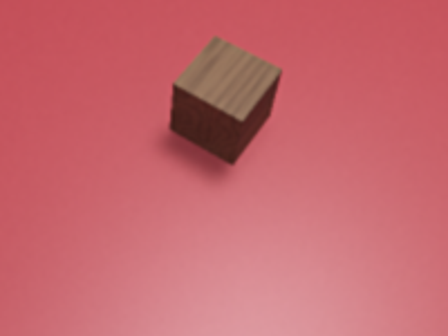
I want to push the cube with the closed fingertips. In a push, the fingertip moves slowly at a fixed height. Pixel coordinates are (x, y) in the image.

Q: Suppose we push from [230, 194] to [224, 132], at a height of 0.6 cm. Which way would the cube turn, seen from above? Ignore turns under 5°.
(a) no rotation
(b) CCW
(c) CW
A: b
